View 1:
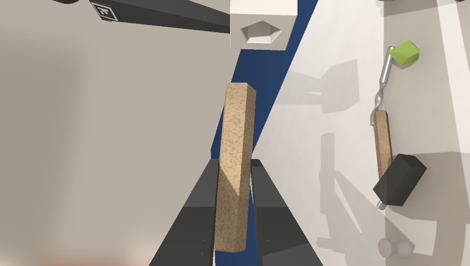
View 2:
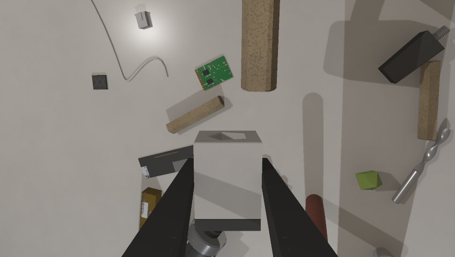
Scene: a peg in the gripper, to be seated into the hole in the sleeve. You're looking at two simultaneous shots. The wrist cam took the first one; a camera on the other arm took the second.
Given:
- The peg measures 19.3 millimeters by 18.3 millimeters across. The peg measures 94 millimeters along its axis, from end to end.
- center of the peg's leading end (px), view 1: (240, 87)
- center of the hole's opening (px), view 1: (260, 33)
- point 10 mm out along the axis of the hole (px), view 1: (260, 49)
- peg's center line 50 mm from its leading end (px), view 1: (233, 168)
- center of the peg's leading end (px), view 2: (258, 90)
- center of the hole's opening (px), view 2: (227, 135)
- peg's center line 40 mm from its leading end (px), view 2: (260, 11)
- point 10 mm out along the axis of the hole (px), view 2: (227, 119)
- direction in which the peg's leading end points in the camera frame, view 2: [0.00, 0.98, 0.22]
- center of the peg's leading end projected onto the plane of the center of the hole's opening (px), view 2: (257, 139)
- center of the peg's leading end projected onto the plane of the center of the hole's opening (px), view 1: (241, 47)
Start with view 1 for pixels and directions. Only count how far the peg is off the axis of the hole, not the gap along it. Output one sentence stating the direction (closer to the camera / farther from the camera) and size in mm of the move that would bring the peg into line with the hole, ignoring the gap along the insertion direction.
Move it 15.9 mm closer to the camera.
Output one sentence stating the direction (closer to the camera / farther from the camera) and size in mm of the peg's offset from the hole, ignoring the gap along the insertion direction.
The peg is 15.9 mm farther from the camera.
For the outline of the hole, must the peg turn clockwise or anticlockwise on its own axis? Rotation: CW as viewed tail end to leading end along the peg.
anticlockwise
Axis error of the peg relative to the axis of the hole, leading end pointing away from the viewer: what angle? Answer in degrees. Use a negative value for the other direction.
0
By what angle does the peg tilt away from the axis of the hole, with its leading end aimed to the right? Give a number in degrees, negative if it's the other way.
3
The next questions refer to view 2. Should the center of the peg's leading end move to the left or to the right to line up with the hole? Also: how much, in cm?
left, 1.70 cm
